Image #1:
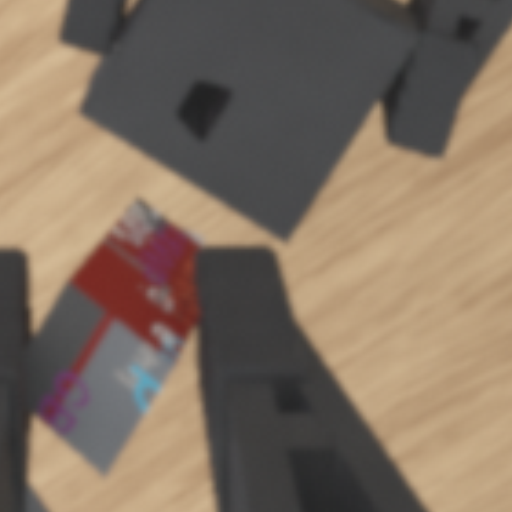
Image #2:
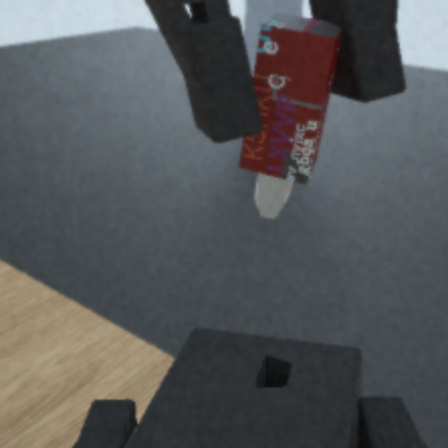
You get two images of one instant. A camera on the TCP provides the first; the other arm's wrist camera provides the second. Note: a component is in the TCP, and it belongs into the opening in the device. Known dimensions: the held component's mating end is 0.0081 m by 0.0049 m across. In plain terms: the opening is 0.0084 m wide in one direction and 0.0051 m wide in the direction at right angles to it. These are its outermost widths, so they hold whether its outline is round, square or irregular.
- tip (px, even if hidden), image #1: (175, 243)
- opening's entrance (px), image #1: (202, 107)
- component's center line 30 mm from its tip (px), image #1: (91, 368)
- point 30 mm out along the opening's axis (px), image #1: (196, 216)
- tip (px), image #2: (270, 213)
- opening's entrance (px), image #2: (274, 372)
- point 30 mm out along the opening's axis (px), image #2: (263, 208)
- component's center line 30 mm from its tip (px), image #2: (302, 35)
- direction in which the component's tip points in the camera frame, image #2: [-0.12, 0.93, 0.35]
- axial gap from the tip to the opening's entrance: 27 mm
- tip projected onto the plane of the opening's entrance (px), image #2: (278, 352)
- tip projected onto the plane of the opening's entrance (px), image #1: (184, 141)
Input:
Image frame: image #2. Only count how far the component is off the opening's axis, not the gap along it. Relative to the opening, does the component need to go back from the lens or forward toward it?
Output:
Forward toward the lens, 5 mm.
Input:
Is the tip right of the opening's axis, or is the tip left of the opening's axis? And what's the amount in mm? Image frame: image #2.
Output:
right, 1 mm
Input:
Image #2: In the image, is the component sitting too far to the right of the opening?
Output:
Yes
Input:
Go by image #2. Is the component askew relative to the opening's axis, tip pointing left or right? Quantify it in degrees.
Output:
left, 12°
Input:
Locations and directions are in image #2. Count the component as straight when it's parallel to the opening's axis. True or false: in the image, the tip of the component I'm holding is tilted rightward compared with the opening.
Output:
False
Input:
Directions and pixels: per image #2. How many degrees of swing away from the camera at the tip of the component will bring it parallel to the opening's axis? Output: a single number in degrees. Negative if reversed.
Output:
-4
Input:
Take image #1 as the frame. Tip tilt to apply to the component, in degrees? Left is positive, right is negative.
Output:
+11°
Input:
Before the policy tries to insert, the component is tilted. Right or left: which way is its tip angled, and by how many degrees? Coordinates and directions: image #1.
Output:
Right, 11 degrees
